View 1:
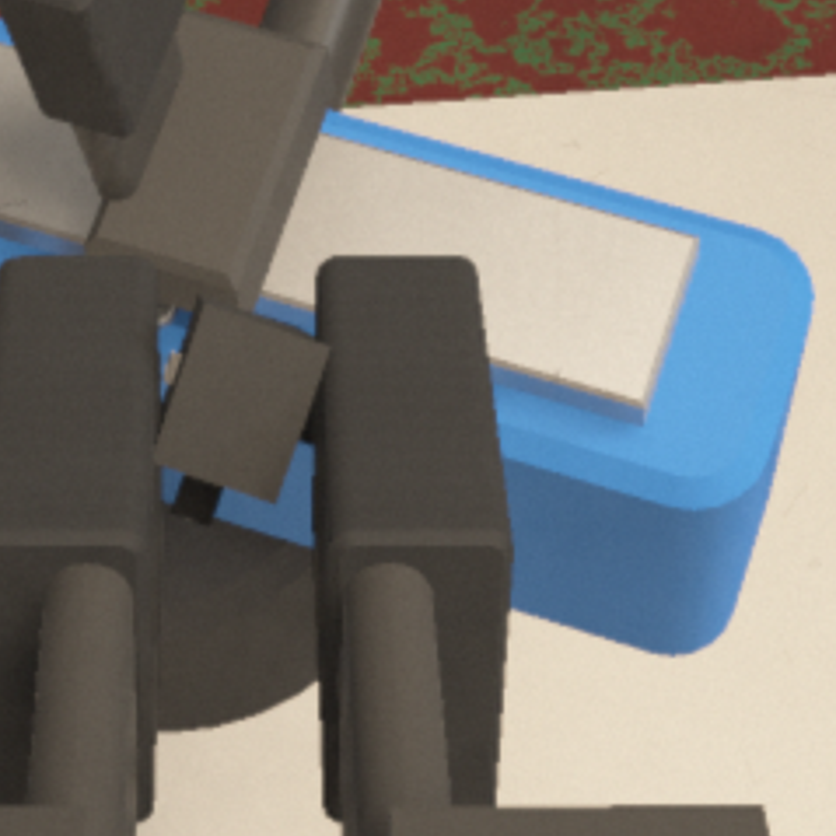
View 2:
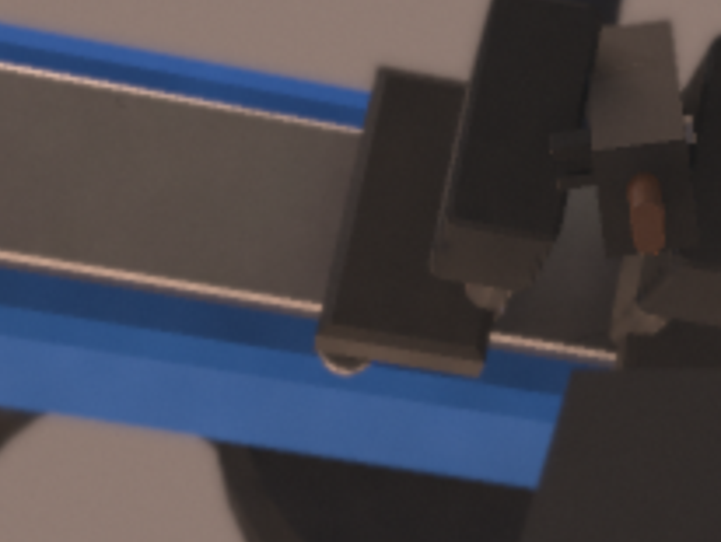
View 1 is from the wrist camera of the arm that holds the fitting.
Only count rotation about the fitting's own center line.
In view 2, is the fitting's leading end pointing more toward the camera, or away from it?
toward
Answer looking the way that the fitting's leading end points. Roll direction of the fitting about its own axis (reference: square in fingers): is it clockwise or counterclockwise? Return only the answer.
clockwise
